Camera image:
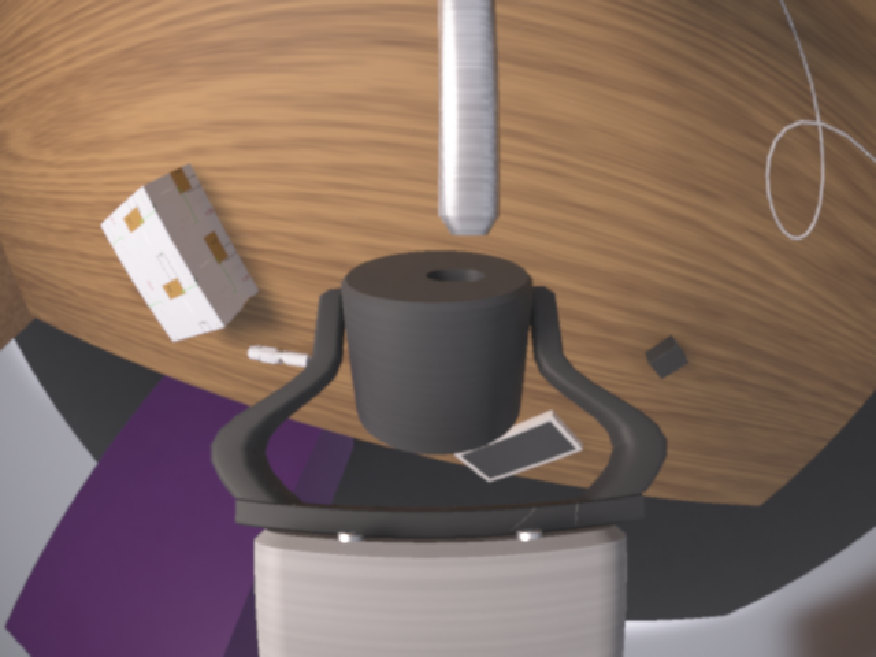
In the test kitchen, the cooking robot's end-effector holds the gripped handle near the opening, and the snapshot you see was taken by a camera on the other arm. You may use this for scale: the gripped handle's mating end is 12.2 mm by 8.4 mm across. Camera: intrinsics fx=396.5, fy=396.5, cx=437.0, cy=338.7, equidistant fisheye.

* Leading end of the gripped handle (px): (469, 234)
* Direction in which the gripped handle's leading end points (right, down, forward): [0.00, 0.96, 0.29]
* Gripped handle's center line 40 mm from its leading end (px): (468, 48)

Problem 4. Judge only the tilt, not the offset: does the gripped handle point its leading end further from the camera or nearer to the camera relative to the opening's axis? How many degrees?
Nearer, 9 deg

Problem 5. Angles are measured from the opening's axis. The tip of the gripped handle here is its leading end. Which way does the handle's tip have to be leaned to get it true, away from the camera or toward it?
Away
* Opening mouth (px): (455, 275)

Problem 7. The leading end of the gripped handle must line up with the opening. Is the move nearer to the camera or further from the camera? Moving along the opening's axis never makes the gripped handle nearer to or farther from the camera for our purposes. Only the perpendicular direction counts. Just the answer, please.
Further

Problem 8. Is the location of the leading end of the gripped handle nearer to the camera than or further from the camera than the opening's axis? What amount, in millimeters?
Nearer, 9 mm
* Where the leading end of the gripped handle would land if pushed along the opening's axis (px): (468, 287)

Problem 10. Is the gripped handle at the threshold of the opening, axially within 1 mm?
No
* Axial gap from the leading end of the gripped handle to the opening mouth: 11 mm
